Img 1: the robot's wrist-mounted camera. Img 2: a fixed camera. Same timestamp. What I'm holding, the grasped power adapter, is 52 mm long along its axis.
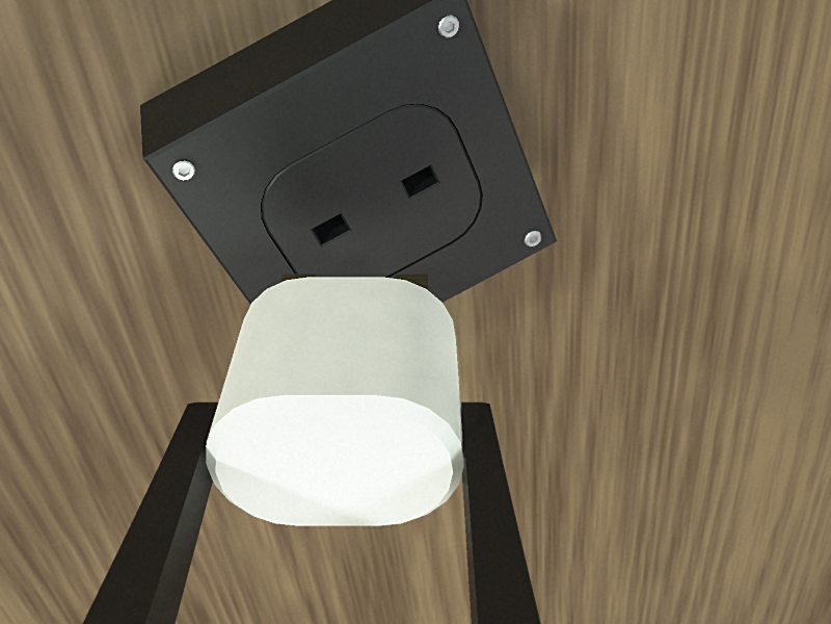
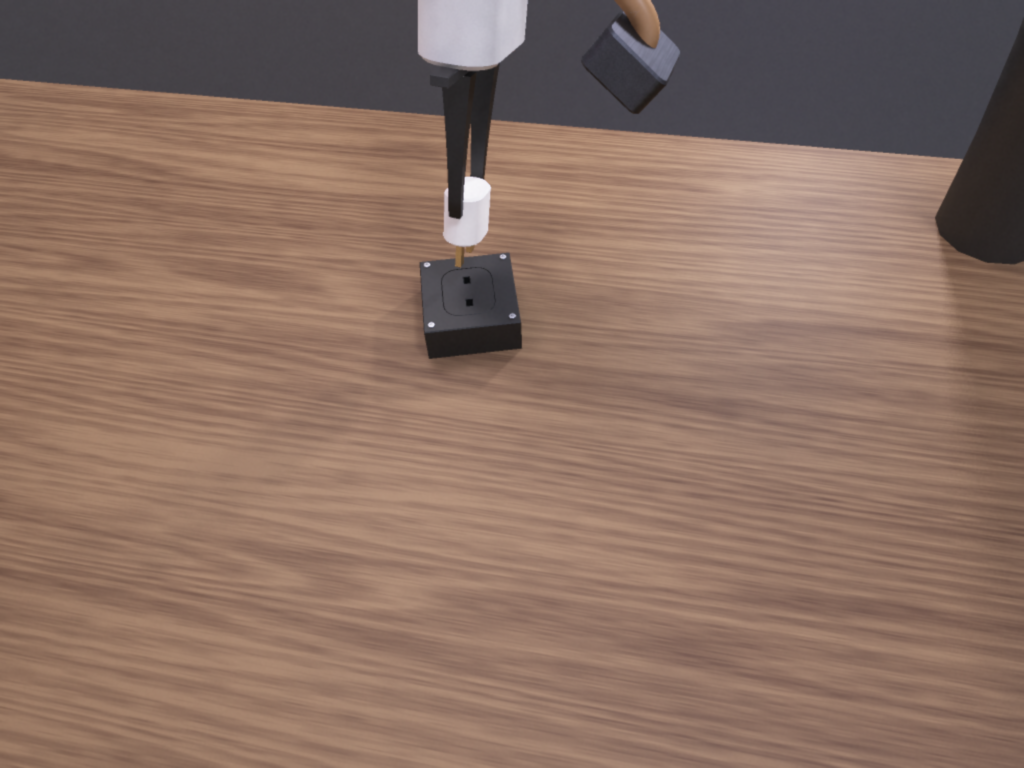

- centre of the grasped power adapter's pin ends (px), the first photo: x=355, y=281
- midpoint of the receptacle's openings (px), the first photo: x=375, y=206
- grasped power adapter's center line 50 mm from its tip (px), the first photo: x=335, y=461
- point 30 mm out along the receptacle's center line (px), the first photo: x=413, y=279
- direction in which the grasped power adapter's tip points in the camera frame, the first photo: [0.00, -0.56, 0.83]
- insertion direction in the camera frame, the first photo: [-0.28, -0.56, 0.78]
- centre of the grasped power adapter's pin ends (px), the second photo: x=464, y=258
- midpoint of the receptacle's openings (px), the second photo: x=467, y=290
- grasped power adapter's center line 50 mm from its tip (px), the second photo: x=467, y=190
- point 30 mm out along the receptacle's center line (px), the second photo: x=464, y=260
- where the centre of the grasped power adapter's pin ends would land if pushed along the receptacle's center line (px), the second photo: x=467, y=280
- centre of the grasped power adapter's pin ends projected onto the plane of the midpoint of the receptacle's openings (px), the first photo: x=333, y=227
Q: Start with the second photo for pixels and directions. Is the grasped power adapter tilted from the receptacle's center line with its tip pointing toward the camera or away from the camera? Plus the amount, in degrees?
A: toward, 14°
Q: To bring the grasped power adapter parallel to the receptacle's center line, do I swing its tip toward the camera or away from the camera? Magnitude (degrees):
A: away, 14°
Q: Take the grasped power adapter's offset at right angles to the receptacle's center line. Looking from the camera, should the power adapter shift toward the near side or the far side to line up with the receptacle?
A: Near side
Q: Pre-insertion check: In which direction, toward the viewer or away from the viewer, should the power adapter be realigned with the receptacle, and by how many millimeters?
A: Toward the viewer, 10 mm
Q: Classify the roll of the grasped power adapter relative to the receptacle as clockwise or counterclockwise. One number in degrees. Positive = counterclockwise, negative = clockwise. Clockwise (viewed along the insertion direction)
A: -24
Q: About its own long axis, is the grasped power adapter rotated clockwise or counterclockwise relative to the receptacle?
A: clockwise
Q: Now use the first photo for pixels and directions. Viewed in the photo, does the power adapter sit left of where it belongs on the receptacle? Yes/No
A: Yes
